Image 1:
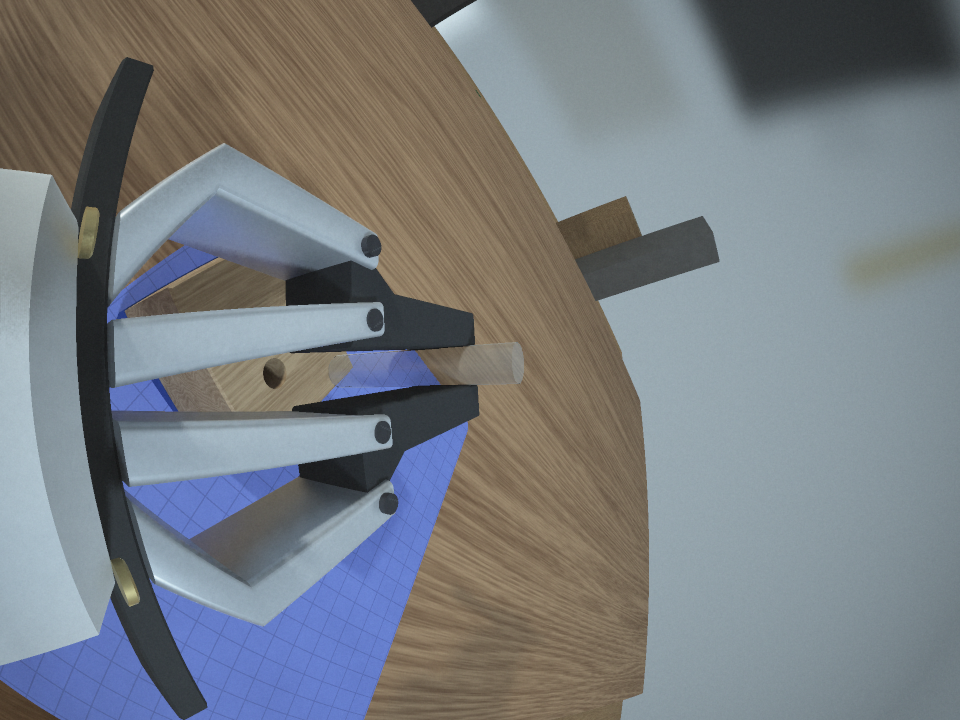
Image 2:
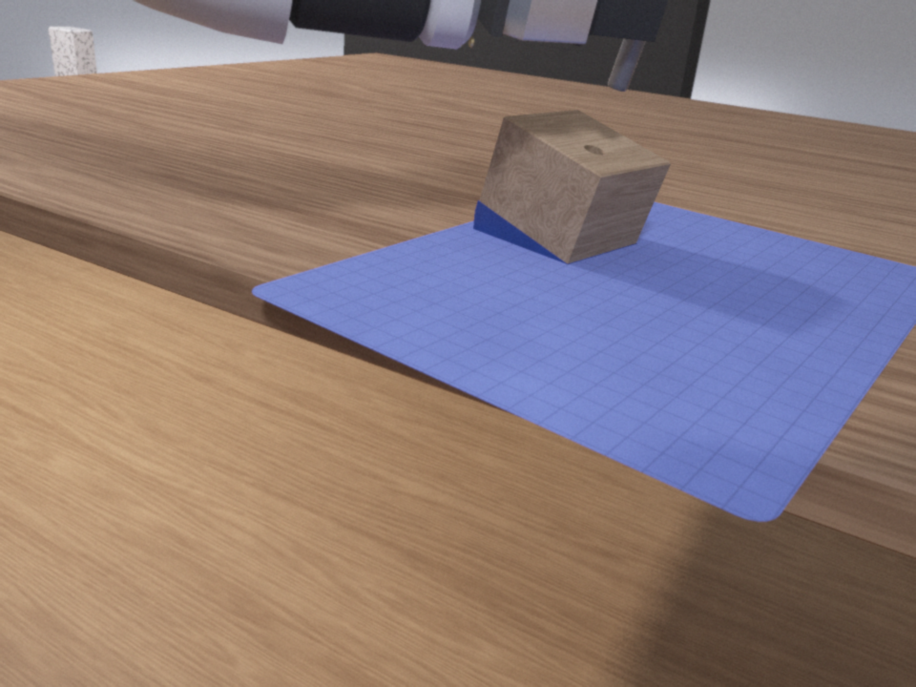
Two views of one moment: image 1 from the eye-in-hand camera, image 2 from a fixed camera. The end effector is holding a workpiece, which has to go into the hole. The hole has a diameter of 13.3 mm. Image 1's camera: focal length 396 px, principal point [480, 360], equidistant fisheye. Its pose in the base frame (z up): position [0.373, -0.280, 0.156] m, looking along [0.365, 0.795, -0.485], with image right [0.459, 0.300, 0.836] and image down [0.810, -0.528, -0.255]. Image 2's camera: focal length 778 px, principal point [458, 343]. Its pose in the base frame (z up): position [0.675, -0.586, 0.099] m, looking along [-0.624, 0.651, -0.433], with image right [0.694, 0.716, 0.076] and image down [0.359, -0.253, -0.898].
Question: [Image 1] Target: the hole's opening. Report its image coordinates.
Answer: [275, 373]
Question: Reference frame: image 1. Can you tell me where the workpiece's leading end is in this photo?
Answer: [338, 371]
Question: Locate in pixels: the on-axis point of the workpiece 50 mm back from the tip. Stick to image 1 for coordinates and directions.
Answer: [461, 365]
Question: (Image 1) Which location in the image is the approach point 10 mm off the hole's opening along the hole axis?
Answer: [289, 372]
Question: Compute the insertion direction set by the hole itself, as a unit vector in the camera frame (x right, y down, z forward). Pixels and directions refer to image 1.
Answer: [-0.92, 0.05, 0.38]
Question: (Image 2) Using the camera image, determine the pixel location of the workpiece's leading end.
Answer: [616, 87]
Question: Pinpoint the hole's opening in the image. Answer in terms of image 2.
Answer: [594, 150]
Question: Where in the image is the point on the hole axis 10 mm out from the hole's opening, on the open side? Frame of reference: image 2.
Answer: [600, 134]
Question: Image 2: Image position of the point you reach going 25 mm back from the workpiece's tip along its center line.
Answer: [632, 44]
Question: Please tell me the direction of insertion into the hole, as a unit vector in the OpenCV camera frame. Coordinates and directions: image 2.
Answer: [-0.24, 0.78, 0.57]
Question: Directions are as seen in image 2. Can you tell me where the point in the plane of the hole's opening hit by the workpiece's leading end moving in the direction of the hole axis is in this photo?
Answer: [593, 150]
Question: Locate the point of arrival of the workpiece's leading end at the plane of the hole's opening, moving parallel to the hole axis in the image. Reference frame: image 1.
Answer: [274, 374]
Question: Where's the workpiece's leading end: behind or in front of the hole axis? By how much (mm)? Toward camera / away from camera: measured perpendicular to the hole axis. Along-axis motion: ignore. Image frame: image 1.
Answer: in front, 0.5 mm
